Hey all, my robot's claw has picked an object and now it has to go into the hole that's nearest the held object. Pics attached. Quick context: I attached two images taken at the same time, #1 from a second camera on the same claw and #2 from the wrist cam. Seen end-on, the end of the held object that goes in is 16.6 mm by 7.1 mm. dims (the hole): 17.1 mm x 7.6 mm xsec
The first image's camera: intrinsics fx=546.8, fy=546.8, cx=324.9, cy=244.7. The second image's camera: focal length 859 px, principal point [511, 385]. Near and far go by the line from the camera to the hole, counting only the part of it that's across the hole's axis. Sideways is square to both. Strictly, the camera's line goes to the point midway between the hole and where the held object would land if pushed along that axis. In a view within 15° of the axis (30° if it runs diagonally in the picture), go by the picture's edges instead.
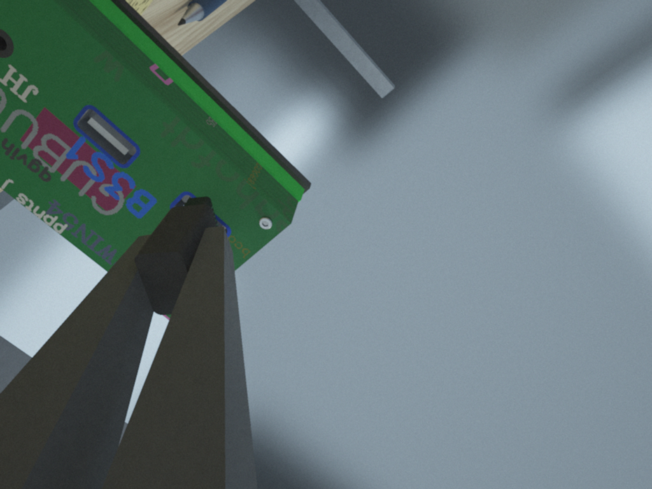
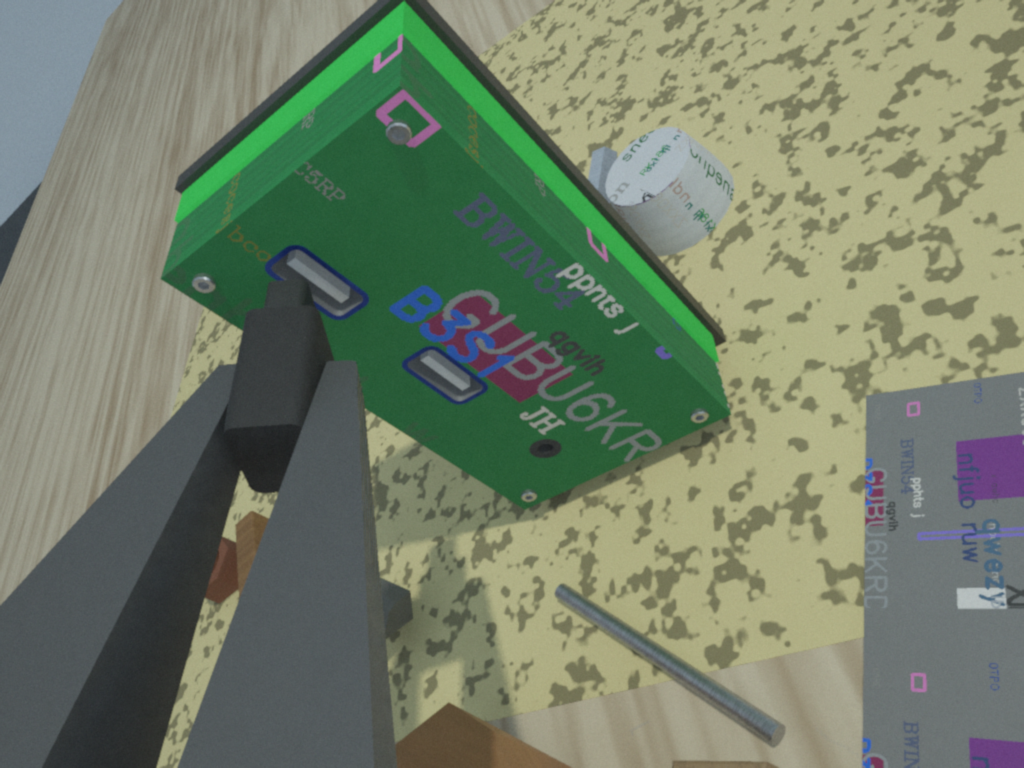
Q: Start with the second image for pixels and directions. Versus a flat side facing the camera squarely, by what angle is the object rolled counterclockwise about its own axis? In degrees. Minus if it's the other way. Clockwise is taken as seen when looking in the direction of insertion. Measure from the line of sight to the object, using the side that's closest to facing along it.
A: 19
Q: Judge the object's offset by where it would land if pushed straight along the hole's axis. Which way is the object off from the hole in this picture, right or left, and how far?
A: Left, 2.9 mm
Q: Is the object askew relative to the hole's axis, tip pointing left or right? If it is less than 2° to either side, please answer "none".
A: none
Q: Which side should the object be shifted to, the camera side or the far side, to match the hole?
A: The camera side, 2.7 mm.
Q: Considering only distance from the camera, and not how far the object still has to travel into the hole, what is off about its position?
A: It is too far from the camera
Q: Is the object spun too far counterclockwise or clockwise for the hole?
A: Clockwise
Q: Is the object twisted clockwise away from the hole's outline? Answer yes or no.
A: Yes
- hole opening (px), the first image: [200, 219]
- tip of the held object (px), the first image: [205, 222]
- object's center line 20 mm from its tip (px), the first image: [183, 257]
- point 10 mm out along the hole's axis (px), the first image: [190, 235]
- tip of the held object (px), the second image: [297, 312]
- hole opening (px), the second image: [318, 284]
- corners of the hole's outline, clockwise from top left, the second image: [268, 268], [296, 247], [366, 299], [338, 317]
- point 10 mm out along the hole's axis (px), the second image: [313, 323]
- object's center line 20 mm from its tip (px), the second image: [285, 397]
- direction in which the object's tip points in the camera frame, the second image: [-0.05, -0.77, 0.64]
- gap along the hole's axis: 5.3 mm
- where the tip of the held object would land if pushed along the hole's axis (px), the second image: [300, 291]
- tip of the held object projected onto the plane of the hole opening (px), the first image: [210, 213]
